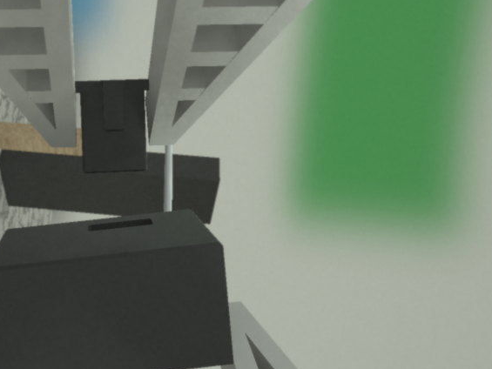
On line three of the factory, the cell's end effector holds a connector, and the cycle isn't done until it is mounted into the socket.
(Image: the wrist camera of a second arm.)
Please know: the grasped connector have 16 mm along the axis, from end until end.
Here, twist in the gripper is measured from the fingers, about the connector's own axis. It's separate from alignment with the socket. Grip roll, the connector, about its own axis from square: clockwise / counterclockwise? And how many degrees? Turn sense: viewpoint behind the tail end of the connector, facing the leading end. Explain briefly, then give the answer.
Across its leading end, its midline runs from x=82, y=172 to x=145, y=169
Square in the fingers, that would run from x=82, y=171 to x=146, y=169
So it's rolled about 0°
=> 0°
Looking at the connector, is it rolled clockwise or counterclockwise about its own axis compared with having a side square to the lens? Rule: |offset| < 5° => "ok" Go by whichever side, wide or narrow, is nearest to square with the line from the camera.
ok
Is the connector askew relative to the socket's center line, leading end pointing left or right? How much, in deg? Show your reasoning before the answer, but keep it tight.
Leading end at x=114, y=170
10 mm back along its center line: x=112, y=113
If it were straight, that would be at x=108, y=113
The difference has a component of 3.8 px right
At about 5.78 px/mm, that's 3.8 / 5.78 = 0.7 mm
Its tail end leans asin(0.7 / 10) = 4° that way, so its leading end points left
=> left, 4°
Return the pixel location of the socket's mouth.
x=120, y=224
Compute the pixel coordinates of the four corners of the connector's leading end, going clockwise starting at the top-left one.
x=82, y=170, x=144, y=167, x=147, y=171, x=82, y=173
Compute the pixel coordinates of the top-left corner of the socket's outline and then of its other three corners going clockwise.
x=87, y=225, x=150, y=218, x=153, y=224, x=87, y=231
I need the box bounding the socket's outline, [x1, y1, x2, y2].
[87, 218, 153, 231]
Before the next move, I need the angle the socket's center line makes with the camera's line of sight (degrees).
77°
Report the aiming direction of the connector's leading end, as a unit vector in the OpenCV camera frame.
[0.04, 1.00, 0.07]
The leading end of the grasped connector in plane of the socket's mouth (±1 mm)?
no
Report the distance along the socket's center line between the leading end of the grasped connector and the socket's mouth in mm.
9.6 mm
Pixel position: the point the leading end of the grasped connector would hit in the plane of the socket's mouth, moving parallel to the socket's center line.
x=120, y=224
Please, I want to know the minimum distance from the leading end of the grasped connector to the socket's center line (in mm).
0.1 mm
